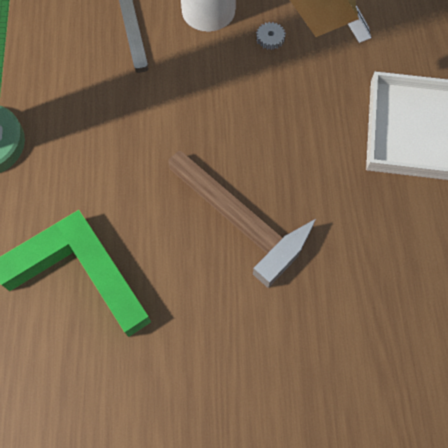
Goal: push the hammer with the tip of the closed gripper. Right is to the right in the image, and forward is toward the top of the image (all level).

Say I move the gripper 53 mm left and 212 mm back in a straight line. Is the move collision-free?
Yes.
